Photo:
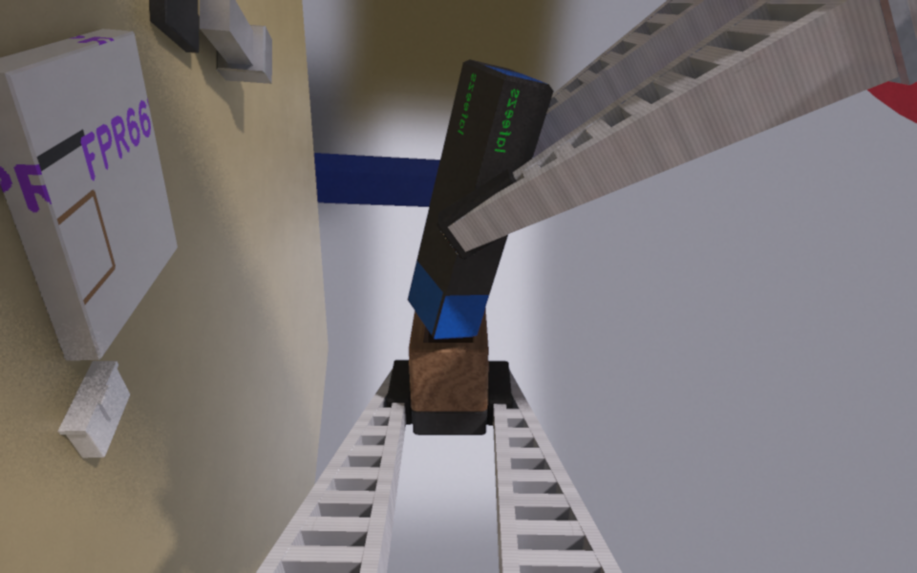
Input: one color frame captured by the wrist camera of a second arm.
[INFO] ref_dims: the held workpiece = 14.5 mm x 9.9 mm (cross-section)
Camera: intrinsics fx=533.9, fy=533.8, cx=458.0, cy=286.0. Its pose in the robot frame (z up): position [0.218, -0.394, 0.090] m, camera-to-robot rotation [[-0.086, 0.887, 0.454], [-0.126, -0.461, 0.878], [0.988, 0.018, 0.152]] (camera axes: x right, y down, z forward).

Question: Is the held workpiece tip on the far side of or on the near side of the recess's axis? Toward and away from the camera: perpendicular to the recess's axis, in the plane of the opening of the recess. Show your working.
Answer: Leading end at (440, 320), recess at (449, 323)
Gap along the axis ≈ 5.0 mm
Pushed straight in, it lands at (440, 339)
Its miss has a component of 16.3 px to the near side
Scale that way ≈ 2.44 px/mm
Offset = 16.3 / 2.44 = 6.7 mm
Answer: Near side
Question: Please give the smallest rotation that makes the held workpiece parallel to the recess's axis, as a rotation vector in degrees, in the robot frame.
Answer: [0, -14, -1]
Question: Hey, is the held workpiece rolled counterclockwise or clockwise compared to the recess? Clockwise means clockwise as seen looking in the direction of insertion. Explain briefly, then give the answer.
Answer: Across its leading end, its midline runs from (422, 321) to (457, 319)
Matched to the recess, that would run from (420, 316) to (459, 324)
So it's rolled about 27° counterclockwise
Answer: Counterclockwise
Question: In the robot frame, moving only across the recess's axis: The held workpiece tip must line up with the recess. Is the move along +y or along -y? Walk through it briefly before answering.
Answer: Move right ≈ 2.0 mm, along [-0.09, -0.10, 0.99]
Move to the far side ≈ 6.7 mm, along [-0.01, 1.00, 0.10]
y: 2.0 × -0.1 + 6.7 × 1.0 = 6.5 mm
Answer: +y
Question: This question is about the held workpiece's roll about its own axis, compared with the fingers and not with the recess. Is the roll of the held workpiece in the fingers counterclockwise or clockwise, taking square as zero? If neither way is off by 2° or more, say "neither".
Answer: Counterclockwise
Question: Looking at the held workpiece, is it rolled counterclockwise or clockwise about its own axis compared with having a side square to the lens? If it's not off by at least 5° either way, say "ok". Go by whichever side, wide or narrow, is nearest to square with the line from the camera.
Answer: Counterclockwise
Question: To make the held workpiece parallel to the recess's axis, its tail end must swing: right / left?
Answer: Left
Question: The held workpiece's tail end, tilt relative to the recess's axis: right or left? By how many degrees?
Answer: Right, 14°
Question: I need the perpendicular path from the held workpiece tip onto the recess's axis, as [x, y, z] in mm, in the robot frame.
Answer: [-0.2, 6.5, 2.7]
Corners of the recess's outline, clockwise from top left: (427, 306), (473, 306), (474, 342), (423, 342)
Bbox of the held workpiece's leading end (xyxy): [410, 303, 471, 339]
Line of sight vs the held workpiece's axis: 60°
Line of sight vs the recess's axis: 58°
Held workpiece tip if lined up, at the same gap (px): (449, 304)
